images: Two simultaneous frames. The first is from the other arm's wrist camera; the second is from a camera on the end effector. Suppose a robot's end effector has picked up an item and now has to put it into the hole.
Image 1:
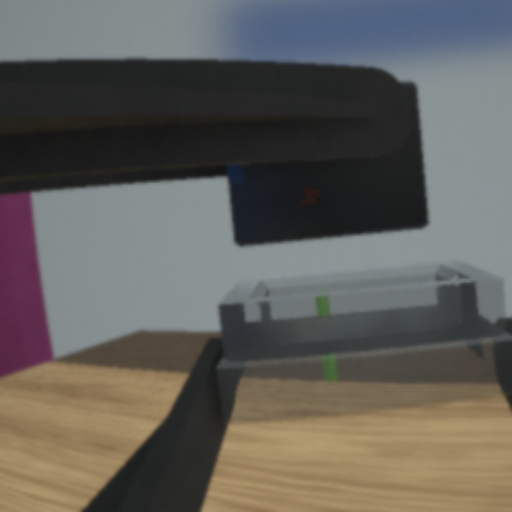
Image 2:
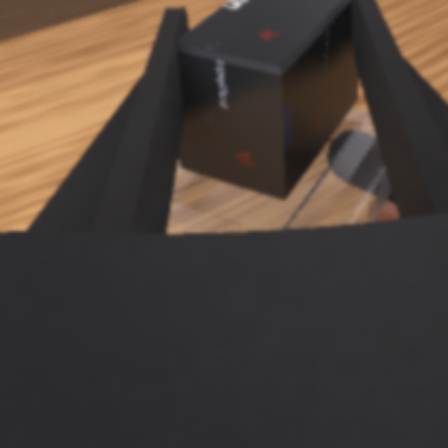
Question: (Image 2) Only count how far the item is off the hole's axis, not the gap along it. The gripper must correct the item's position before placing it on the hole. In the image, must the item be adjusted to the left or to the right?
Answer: To the left

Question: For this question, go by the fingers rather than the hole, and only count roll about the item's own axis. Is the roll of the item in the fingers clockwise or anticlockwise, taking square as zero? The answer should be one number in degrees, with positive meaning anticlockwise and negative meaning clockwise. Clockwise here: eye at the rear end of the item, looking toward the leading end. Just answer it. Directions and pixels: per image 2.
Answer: -28

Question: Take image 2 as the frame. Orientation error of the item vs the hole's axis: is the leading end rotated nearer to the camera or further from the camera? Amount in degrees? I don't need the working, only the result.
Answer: further, 2°

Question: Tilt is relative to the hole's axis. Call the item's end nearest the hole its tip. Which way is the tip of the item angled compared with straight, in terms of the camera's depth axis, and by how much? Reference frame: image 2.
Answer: Away from the camera, 2°

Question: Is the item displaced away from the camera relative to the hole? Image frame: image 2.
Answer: No

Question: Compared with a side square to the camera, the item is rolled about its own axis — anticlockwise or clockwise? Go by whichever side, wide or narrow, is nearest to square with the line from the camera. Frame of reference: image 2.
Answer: clockwise

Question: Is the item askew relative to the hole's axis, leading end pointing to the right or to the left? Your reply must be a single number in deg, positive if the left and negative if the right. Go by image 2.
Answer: 1
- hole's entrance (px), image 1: (355, 279)
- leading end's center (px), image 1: (330, 233)
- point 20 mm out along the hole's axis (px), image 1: (348, 189)
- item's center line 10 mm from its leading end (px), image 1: (325, 186)
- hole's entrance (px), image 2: (267, 159)
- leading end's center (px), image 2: (275, 136)
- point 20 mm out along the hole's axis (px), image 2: (261, 85)
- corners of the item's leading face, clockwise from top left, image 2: (269, 86), (352, 104), (282, 200), (187, 170)
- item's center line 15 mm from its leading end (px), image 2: (273, 76)
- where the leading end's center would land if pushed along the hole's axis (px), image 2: (278, 176)
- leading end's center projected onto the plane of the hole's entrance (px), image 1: (334, 284)

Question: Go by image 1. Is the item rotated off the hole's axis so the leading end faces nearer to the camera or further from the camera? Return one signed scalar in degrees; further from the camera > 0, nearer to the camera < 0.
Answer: 2

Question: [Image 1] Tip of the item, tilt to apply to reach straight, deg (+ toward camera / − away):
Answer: 2°
